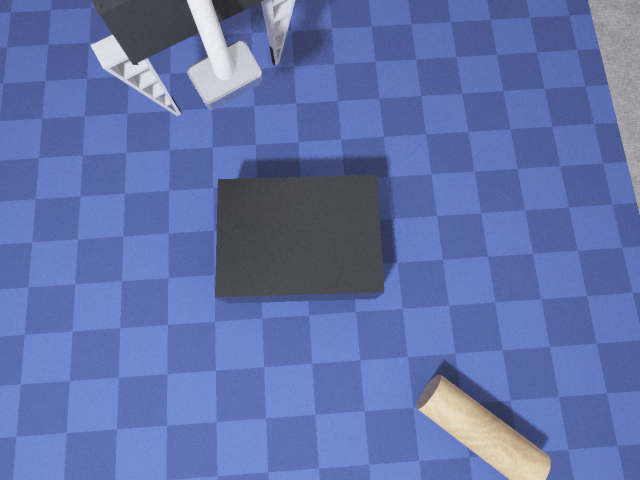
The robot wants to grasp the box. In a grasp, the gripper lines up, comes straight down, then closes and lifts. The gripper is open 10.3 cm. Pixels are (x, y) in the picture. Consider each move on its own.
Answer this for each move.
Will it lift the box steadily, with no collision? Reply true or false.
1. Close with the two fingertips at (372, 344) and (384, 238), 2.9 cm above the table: false
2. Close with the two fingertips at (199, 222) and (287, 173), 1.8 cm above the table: false
